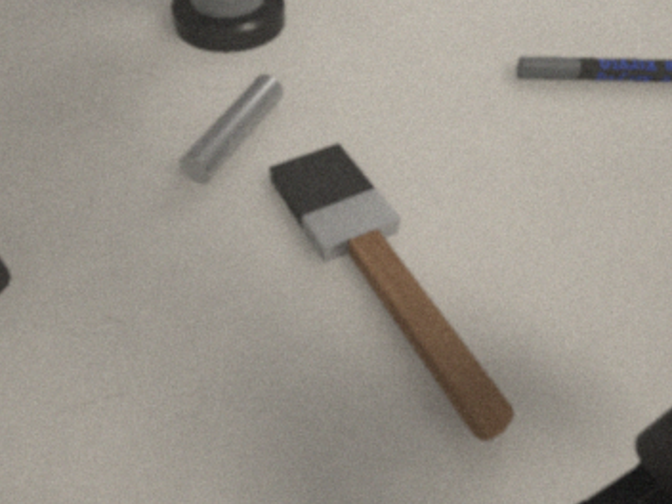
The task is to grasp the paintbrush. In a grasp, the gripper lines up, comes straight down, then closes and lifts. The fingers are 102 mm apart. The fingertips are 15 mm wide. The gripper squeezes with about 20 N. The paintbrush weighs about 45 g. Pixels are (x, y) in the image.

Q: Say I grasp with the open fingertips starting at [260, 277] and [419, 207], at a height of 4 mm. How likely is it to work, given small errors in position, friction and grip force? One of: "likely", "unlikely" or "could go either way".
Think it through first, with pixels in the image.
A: Way in: clear.
The fingers overlap it by 9 mm from their tips.
Width at the pads: 47 mm
Once gripped, the pads press on it head-on.
Weight: about 45 g
Center of mass: [365, 245], 8 mm horizontally from the middle of where it's gripped
The pads can hold that.
Answer: likely
